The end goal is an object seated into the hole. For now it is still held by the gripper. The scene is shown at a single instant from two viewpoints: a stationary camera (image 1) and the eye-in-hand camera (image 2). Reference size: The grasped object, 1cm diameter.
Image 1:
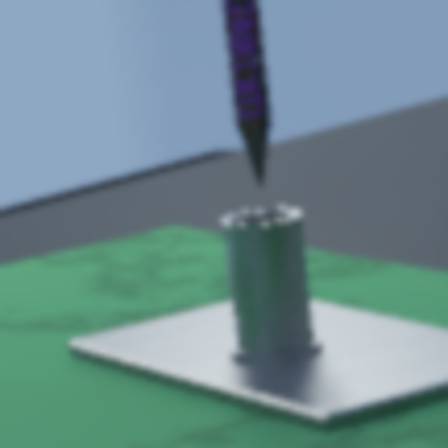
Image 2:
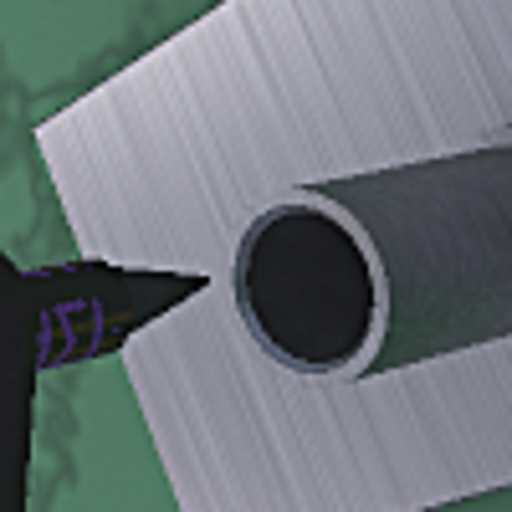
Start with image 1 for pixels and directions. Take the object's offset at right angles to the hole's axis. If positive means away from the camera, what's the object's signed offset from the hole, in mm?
+6.6 mm

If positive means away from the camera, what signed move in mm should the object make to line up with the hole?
-6.6 mm
